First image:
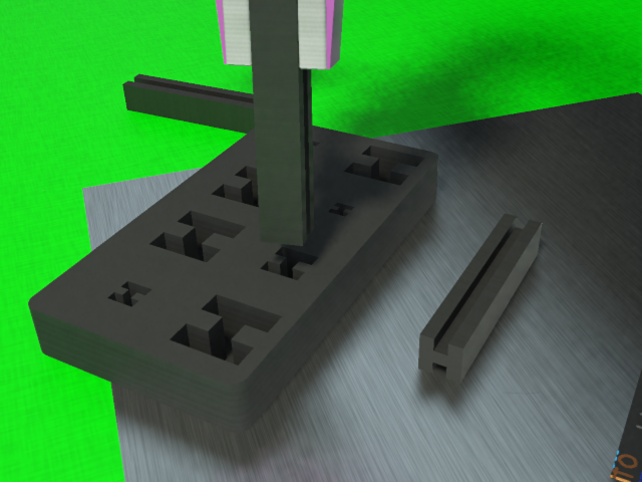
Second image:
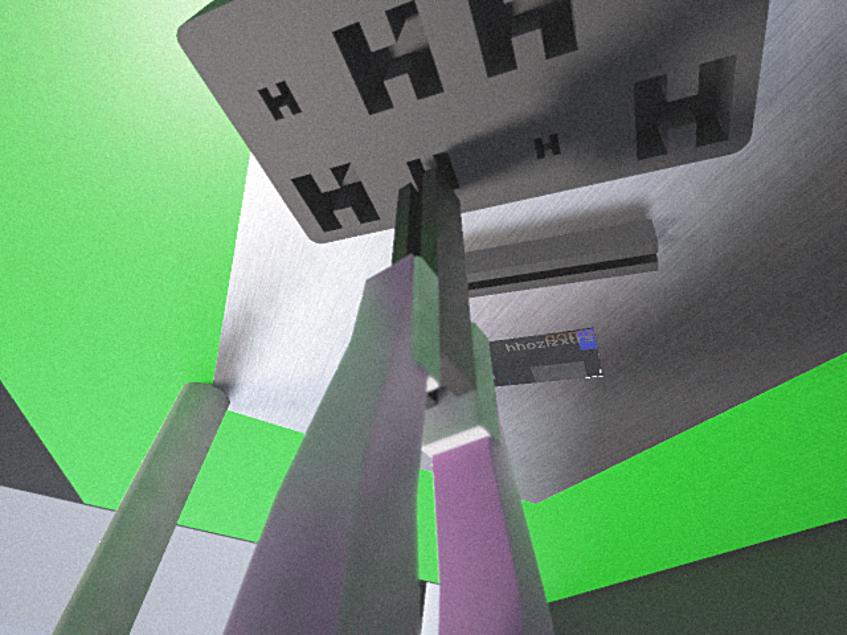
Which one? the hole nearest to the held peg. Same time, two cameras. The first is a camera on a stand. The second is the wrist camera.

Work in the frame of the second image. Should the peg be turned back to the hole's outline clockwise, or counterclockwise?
clockwise

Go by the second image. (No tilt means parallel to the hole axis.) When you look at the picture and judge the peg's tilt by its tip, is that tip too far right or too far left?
The tip is too far left.

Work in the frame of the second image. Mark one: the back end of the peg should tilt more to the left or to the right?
left

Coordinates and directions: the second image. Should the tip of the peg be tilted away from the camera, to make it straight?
No

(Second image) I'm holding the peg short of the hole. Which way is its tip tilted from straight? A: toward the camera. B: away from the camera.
B

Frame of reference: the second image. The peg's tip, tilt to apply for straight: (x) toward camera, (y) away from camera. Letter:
x
